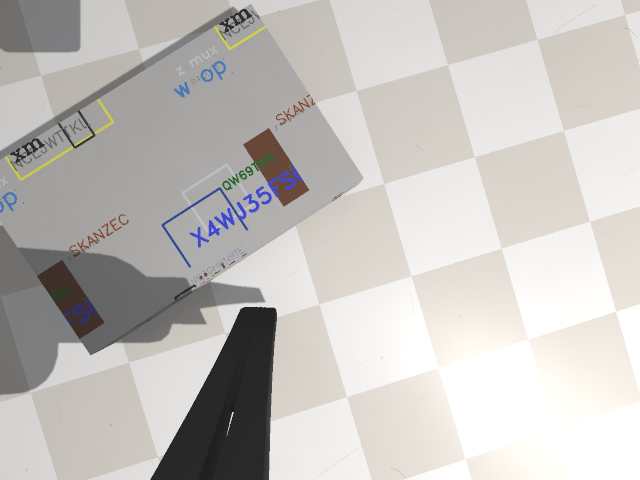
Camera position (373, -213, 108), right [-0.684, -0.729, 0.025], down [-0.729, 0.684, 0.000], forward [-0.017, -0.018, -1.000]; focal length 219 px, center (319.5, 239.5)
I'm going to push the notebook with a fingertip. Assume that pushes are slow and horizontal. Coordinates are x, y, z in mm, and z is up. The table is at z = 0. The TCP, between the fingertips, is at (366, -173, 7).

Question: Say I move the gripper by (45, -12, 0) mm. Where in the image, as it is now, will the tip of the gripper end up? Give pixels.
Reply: (210, 221)

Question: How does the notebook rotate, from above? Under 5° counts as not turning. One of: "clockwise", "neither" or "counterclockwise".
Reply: neither

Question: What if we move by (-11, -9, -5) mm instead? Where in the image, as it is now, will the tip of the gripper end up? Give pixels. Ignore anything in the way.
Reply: (292, 311)

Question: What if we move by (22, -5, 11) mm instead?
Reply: (224, 270)

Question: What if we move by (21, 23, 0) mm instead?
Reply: (190, 312)

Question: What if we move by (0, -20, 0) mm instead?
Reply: (291, 280)
